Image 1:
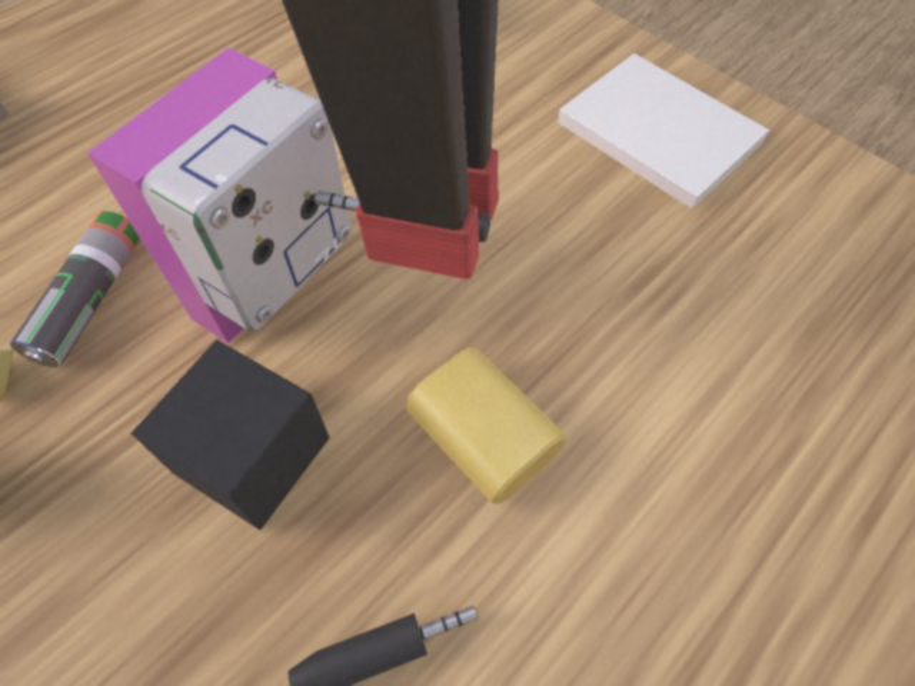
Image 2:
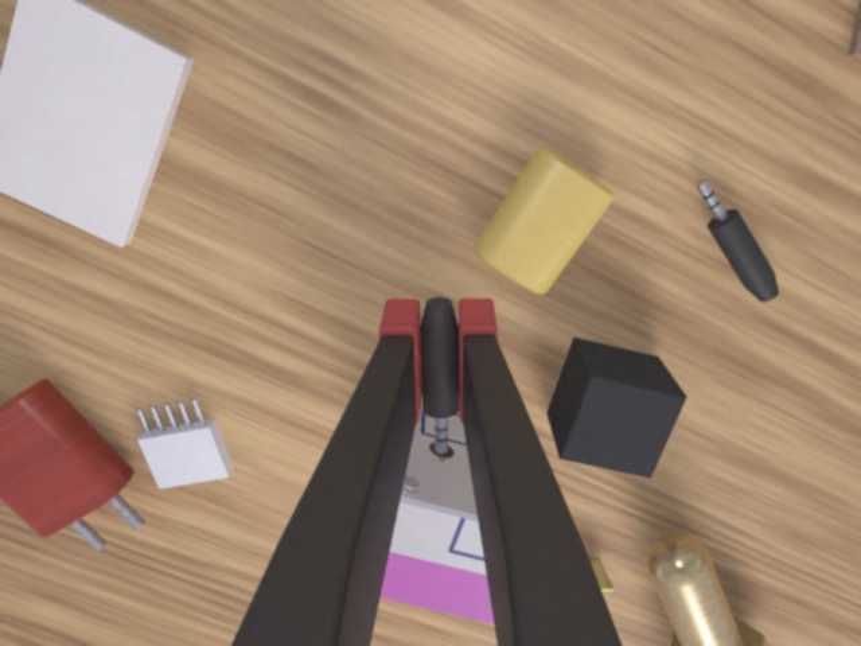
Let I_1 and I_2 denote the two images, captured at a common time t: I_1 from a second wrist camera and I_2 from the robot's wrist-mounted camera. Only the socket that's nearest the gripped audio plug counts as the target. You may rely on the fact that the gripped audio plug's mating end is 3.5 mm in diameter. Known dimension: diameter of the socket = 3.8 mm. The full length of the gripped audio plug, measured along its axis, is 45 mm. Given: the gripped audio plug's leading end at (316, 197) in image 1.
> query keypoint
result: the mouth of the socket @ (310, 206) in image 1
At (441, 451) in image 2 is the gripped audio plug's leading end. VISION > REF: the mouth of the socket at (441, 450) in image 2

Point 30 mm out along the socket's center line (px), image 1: (402, 258)
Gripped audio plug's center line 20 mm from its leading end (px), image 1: (390, 211)
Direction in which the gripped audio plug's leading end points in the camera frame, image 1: [-0.96, -0.21, 0.18]
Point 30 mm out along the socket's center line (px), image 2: (474, 359)
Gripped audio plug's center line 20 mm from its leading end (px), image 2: (440, 389)
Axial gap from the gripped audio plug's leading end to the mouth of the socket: 0.26 cm
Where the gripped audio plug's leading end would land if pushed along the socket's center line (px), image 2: (438, 458)
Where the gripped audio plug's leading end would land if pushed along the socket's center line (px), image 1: (308, 192)

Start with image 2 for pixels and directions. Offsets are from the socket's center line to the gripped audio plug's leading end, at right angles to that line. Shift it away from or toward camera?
Away

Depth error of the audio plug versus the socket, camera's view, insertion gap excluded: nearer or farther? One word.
nearer

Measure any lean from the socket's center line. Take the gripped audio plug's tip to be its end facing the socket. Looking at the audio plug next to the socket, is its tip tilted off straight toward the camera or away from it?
Its tip is tilted off away from the camera.

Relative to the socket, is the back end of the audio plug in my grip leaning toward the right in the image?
No
